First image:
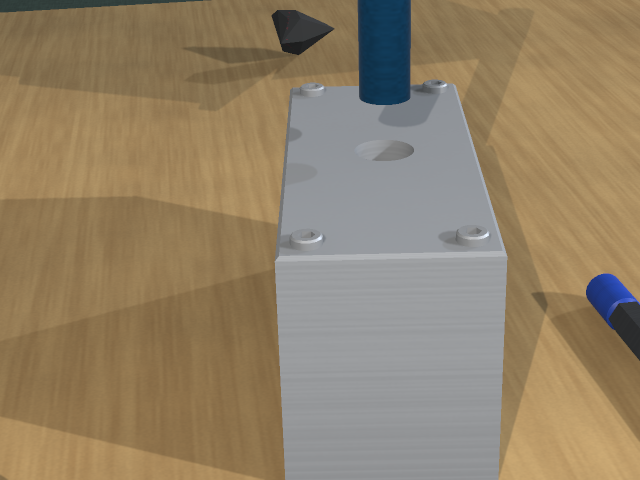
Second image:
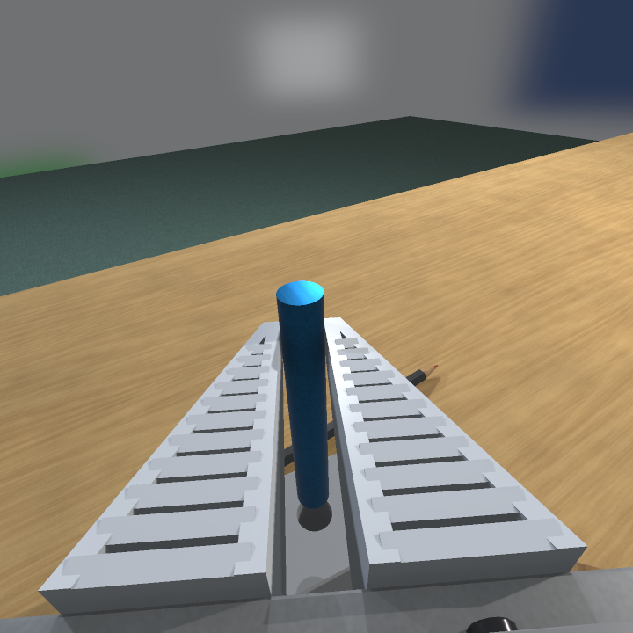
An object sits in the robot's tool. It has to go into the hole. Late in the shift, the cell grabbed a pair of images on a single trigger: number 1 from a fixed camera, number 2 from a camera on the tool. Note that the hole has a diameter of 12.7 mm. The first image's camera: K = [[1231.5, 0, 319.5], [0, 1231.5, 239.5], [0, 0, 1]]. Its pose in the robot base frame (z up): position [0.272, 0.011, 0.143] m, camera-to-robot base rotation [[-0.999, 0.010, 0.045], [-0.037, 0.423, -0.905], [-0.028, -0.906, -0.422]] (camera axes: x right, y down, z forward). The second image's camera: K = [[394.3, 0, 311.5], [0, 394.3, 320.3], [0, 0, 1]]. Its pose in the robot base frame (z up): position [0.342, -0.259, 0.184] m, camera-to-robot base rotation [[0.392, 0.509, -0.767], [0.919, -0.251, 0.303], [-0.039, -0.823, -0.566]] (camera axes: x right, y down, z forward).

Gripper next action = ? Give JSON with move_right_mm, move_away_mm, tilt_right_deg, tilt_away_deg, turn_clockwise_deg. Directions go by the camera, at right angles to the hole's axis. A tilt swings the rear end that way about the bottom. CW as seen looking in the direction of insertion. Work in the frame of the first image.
{"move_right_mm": -0.2, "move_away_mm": 0.1, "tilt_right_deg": 0, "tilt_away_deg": 0, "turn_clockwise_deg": 0}
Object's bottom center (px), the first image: (384, 96)
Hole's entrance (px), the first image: (384, 150)
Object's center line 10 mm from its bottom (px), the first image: (384, 50)
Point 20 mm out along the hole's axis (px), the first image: (383, 58)
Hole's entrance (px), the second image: (314, 513)
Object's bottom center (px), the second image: (313, 493)
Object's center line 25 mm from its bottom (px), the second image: (310, 445)
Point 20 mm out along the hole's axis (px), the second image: (312, 479)
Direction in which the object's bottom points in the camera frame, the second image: [0.04, 0.82, 0.57]
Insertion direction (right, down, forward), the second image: [0.04, 0.82, 0.57]
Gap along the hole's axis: 12 mm
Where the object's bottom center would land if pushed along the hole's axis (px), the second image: (314, 512)
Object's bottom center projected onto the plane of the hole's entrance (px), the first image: (385, 150)
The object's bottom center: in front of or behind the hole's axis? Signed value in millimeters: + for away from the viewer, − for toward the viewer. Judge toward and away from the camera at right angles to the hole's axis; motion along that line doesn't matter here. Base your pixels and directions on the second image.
0
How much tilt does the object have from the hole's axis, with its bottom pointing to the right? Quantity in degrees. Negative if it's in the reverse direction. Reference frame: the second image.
0
